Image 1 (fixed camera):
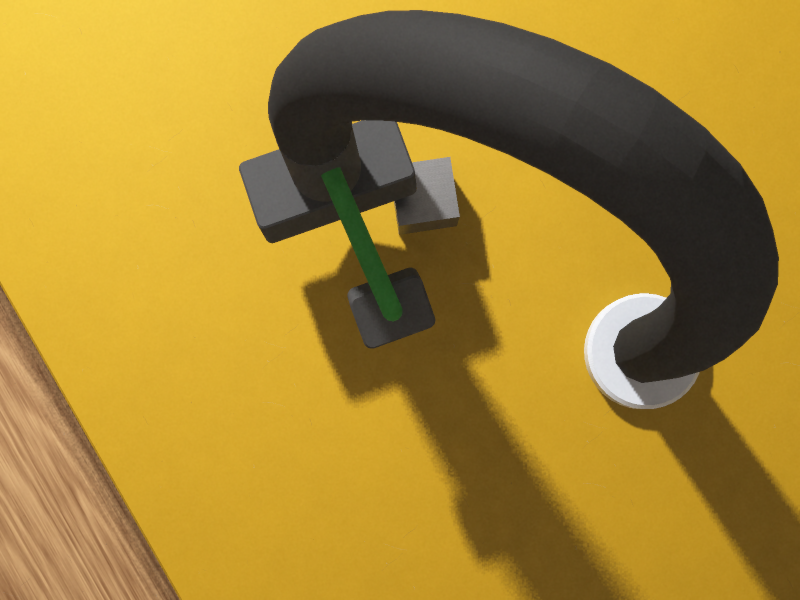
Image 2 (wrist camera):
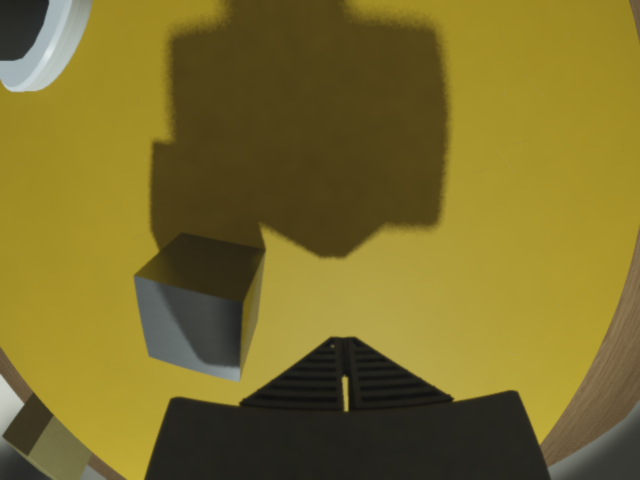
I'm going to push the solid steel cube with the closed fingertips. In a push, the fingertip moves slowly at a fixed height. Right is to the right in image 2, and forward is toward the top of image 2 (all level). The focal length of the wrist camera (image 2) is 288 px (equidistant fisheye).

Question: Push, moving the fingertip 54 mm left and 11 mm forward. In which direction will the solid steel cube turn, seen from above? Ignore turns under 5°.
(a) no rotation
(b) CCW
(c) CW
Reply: a

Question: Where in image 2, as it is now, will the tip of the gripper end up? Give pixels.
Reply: (224, 318)

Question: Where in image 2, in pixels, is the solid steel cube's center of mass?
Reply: (205, 303)

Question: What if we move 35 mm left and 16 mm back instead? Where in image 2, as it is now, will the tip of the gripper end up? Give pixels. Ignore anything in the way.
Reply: (270, 361)

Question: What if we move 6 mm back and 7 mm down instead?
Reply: (341, 339)

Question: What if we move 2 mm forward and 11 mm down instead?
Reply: (341, 320)

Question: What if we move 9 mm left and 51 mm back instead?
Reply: (323, 402)

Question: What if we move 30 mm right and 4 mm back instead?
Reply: (404, 344)

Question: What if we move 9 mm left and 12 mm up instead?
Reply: (324, 358)
